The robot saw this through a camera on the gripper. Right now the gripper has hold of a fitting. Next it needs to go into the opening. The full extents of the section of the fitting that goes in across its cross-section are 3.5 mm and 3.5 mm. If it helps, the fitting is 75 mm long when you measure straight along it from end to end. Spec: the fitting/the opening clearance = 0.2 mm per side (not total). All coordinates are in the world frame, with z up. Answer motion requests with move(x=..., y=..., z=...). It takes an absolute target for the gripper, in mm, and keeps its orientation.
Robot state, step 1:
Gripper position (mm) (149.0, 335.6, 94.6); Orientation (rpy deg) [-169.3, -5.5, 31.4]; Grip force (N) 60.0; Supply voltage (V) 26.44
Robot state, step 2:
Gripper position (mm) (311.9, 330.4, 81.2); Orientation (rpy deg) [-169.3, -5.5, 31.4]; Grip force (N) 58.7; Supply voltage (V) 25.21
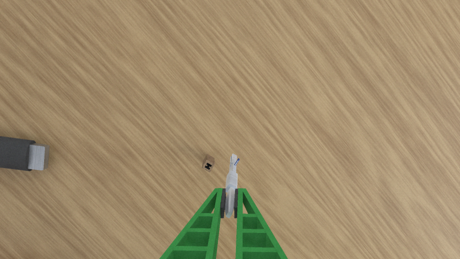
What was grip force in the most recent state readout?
58.7 N
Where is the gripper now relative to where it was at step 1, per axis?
(162.9, -5.2, -13.4)
